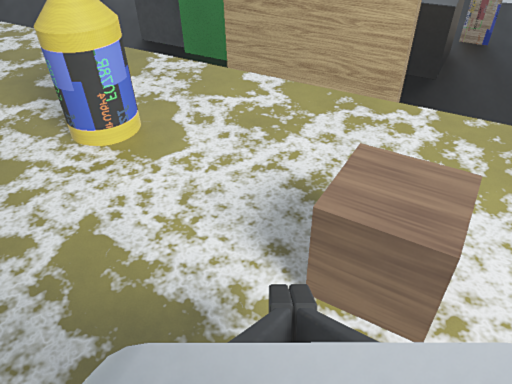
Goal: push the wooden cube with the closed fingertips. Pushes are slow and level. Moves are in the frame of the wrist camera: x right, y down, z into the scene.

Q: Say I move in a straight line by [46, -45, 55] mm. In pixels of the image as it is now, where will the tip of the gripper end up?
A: [367, 201]

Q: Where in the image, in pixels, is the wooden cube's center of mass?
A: [389, 237]

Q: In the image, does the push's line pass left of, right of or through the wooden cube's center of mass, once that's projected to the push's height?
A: Left of it

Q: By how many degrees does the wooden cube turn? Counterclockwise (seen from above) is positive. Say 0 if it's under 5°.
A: -39

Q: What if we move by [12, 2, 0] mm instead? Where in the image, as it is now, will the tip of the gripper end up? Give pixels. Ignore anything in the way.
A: [317, 323]

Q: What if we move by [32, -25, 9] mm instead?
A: [364, 251]
